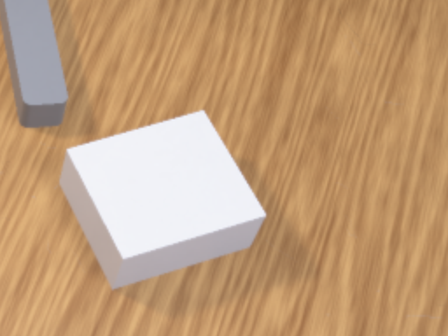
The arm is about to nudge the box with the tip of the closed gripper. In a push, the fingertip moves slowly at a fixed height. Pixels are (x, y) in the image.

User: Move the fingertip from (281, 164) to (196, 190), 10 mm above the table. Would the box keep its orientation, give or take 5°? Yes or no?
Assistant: Yes

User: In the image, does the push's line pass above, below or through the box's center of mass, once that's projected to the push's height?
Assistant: Through it

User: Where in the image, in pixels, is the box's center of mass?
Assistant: (158, 198)

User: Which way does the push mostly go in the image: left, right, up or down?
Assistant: left
